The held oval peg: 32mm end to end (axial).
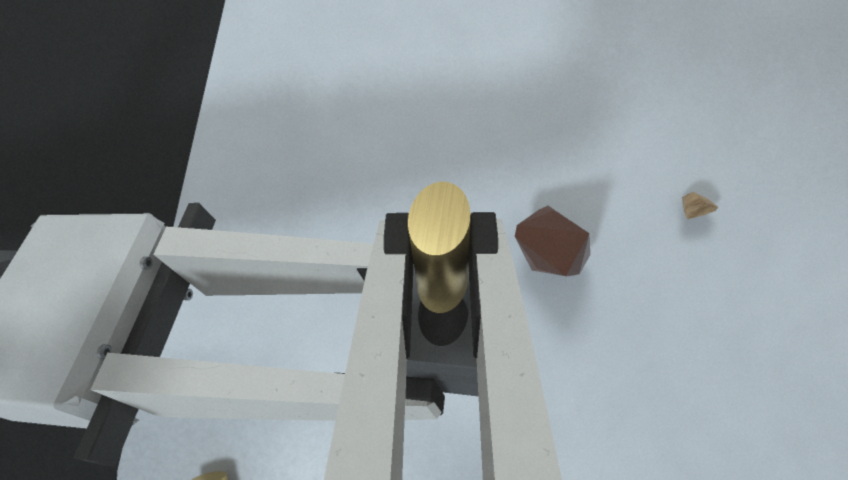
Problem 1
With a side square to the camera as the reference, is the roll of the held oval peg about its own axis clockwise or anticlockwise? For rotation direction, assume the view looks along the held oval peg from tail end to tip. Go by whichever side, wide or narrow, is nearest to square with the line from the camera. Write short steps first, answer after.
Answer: Across its tip, its midline runs from (418, 276) to (467, 282)
Square to the camera, that would run from (417, 280) to (467, 278)
So it's rolled about 10° clockwise
So: Clockwise
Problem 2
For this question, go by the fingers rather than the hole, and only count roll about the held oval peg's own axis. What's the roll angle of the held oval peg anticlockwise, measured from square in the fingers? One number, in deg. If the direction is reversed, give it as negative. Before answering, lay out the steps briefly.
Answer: Across its tip, its midline runs from (418, 276) to (467, 282)
Square in the fingers, that would run from (417, 279) to (467, 278)
So it's rolled about 8° clockwise
So: -8
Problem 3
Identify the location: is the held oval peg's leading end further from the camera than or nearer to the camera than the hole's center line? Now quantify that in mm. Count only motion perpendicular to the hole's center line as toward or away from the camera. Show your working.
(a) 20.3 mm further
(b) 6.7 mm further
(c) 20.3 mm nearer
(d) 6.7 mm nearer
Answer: Tip at (442, 279), hole at (443, 311)
Gap along the axis ≈ 7.4 mm
Pushed straight in, it lands at (443, 290)
Its miss has a component of 20.7 px further from the camera
Scale that way ≈ 3.07 px/mm
Offset = 20.7 / 3.07 = 6.7 mm
So: b
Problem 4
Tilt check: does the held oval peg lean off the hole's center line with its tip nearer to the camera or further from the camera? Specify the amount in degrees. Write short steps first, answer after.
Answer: If it were straight, the held oval peg would be seen about 27° from end-on
It's seen about 27° from end-on
Its tail end leans 27 - 27 = 0°
So: 0 deg
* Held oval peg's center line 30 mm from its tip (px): (439, 221)
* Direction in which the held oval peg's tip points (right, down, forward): [0.04, 0.53, 0.85]
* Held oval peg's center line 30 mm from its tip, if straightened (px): (439, 221)
